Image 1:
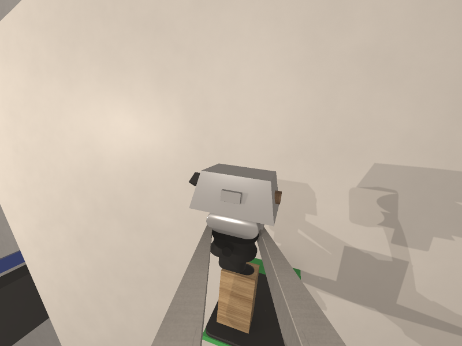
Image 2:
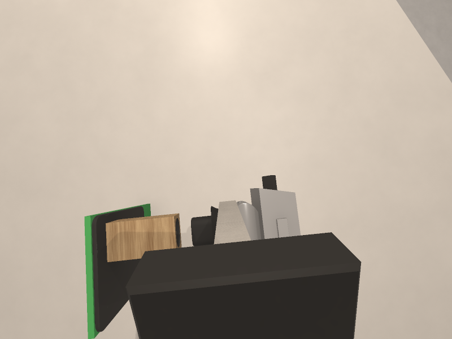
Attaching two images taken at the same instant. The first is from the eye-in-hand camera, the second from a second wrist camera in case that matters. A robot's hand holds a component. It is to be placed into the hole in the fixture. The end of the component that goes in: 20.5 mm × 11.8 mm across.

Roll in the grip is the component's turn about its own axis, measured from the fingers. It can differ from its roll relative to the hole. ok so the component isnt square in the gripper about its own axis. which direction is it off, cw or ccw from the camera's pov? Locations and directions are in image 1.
cw

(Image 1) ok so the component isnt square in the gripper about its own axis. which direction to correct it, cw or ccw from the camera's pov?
ccw

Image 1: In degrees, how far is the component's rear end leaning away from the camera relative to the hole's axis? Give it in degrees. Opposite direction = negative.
0

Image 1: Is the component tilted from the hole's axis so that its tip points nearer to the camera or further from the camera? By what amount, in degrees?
0°

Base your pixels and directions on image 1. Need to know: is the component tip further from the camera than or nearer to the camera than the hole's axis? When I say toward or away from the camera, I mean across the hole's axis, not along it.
nearer

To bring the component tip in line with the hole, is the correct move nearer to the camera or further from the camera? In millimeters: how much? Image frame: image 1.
further, 19.1 mm

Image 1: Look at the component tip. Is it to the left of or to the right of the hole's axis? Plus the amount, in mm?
left, 7.3 mm

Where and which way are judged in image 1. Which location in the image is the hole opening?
[240, 267]

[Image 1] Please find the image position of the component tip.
[231, 265]

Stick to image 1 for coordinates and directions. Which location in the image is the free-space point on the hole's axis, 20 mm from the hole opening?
[243, 246]

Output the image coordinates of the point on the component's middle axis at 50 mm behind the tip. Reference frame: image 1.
[237, 203]

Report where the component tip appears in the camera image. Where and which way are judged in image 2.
[192, 231]

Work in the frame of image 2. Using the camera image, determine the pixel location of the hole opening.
[178, 232]

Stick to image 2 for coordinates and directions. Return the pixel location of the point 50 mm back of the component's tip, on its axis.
[260, 224]

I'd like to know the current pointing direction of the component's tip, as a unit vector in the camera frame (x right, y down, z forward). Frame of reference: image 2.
[-0.99, 0.09, -0.04]

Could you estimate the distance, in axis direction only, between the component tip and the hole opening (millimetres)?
15.0 mm

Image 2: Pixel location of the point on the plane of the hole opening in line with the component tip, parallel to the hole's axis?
[171, 234]

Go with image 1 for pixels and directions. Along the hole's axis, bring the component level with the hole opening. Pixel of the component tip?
[230, 283]
